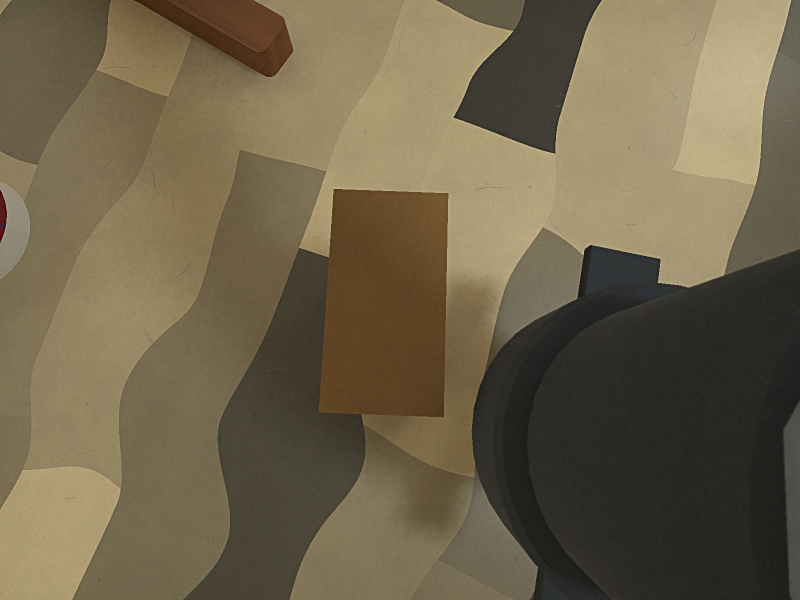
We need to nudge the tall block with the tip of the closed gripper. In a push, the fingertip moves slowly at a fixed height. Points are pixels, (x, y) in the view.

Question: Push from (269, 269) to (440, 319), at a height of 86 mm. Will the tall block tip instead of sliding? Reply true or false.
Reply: true

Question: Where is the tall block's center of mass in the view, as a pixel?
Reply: (389, 321)
